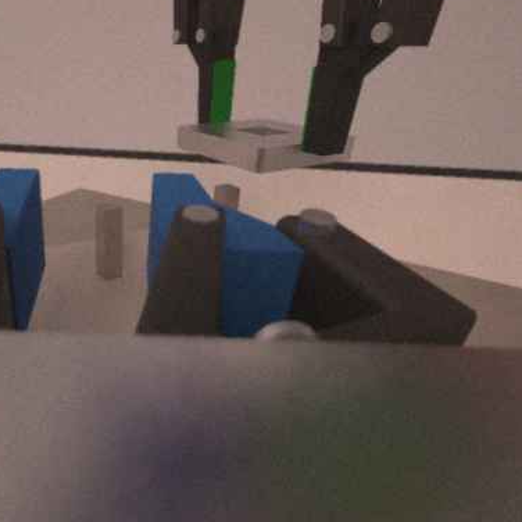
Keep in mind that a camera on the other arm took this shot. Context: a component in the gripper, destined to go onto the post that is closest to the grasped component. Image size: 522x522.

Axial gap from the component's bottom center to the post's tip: 12 mm
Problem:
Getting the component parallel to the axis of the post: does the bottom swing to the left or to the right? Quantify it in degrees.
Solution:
0°
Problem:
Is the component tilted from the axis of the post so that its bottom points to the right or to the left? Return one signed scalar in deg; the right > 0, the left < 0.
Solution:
0
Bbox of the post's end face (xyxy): [214, 183, 240, 190]
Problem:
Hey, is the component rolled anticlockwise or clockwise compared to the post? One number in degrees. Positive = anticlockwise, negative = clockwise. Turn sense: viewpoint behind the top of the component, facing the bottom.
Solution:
+1
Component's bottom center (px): (259, 152)
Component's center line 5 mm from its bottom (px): (261, 138)
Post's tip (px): (227, 186)
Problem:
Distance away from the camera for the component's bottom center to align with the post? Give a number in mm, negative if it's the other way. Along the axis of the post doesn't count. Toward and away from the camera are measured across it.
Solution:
-5
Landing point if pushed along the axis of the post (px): (255, 185)
